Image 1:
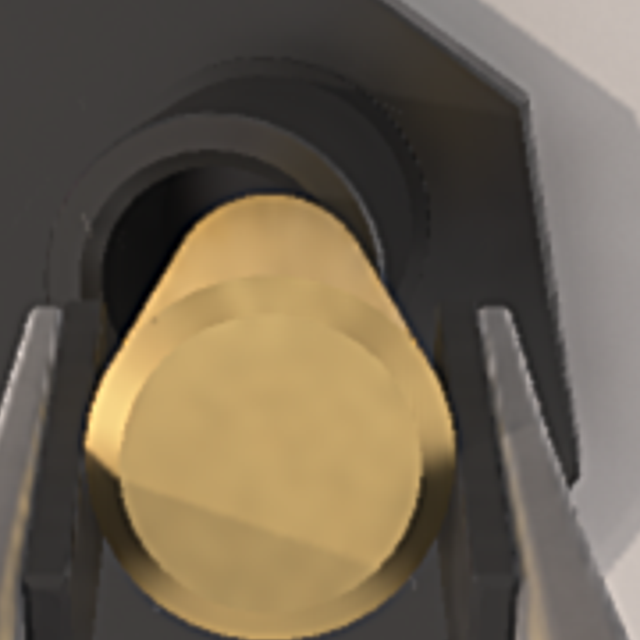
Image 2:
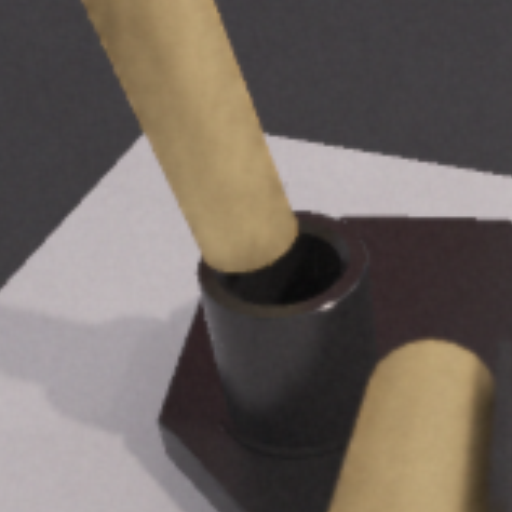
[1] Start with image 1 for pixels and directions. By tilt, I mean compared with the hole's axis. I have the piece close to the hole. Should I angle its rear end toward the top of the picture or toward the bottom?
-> Bottom
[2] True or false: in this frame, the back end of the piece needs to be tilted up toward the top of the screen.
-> False
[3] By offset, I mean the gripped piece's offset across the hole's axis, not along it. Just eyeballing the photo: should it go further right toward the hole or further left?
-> It should go further left.
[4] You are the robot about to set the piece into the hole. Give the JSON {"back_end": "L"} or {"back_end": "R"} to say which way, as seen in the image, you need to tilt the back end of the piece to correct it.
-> {"back_end": "L"}
